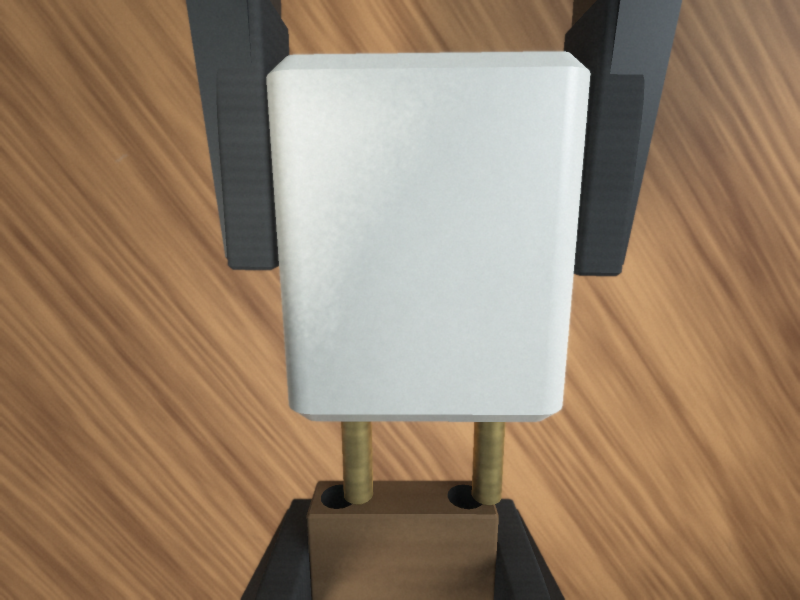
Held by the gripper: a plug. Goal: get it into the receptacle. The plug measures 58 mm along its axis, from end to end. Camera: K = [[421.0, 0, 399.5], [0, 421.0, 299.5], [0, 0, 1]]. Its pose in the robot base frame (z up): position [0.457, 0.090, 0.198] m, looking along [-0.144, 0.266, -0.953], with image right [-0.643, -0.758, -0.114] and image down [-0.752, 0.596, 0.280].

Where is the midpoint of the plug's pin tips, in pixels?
(422, 497)
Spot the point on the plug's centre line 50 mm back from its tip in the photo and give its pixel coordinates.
(424, 142)
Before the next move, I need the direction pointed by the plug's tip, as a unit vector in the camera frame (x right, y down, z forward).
[0.01, 0.98, 0.22]
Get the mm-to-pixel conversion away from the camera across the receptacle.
4.5
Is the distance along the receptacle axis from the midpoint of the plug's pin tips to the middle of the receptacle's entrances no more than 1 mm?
Yes
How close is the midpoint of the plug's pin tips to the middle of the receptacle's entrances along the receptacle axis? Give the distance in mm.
0.2 mm
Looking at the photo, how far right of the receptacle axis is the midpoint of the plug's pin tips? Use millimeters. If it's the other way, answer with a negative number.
3.0
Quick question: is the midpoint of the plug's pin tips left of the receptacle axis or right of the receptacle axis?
Right
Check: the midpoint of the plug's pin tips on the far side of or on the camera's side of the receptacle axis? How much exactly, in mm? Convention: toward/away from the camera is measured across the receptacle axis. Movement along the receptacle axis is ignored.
Camera's side, 0.4 mm
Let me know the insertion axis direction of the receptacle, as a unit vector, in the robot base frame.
[-0.77, 0.64, 0.07]
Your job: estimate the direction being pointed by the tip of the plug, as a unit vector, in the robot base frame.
[-0.77, 0.64, 0.07]
